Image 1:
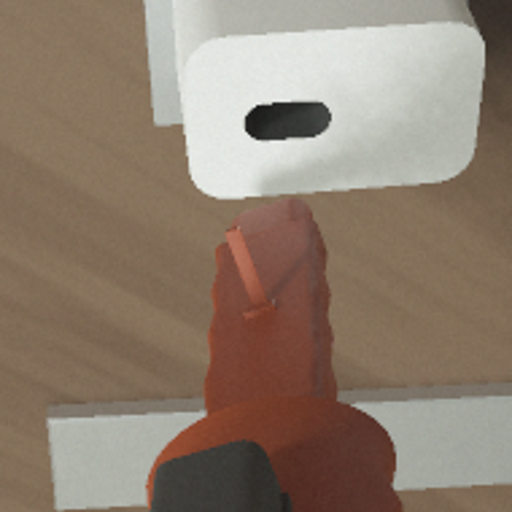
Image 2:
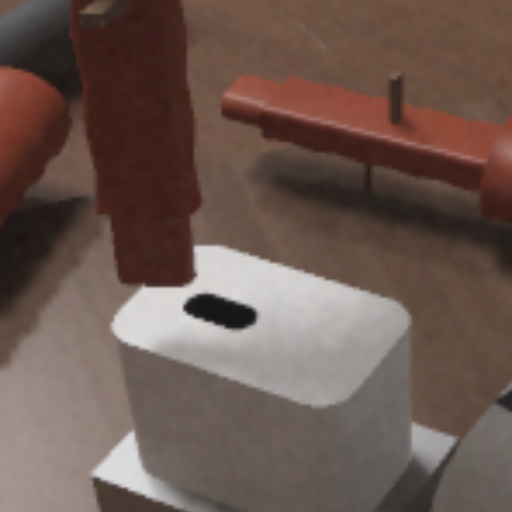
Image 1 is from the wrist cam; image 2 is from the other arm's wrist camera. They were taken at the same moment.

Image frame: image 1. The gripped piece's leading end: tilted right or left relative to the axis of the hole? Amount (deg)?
right, 4°
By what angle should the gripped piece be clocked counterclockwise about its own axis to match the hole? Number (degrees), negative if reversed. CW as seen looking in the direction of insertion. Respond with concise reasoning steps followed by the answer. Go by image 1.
Across its leading end, its midline runs from (234, 233) to (309, 209)
Matched to the hole, that would run from (231, 222) to (311, 220)
So it's rolled about 17° counterclockwise
Answer: -17
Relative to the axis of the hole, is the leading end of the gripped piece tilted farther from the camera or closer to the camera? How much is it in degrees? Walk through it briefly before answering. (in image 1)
If it were straight, the gripped piece would be seen about 38° from end-on
It's seen about 25° from end-on
Its tail end leans 38 - 25 = 13° closer to the camera, so its leading end points farther from the camera
Answer: farther, 13°
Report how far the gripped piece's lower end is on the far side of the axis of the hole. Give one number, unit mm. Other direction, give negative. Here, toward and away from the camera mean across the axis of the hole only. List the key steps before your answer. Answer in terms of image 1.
Image 1: leading end at (271, 221), hole at (287, 120)
Image 2: leading end at (157, 279), hole at (220, 311)
Let g be the gap along the axis, d the offset away from image 1's camera, and s the offset to the right in image 1
s ≈ -4.5 mm
In image 1 it looks 11.5 mm out along the axis: 0.56 g + 0.83 d + 0.02 s = 11.5
In image 2 it looks 4.8 mm out along the axis: 0.8 g - 0.53 d - 0.28 s = 4.8
Solving: g = 9.5 mm, d = 7.6 mm
Answer: 7.6
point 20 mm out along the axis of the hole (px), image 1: (309, 217)
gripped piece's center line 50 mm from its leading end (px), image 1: (270, 449)
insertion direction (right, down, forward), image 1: [-0.12, -0.69, 0.72]
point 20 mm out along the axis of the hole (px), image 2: (203, 177)
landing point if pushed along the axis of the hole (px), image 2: (167, 339)
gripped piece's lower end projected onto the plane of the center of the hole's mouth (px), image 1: (262, 177)
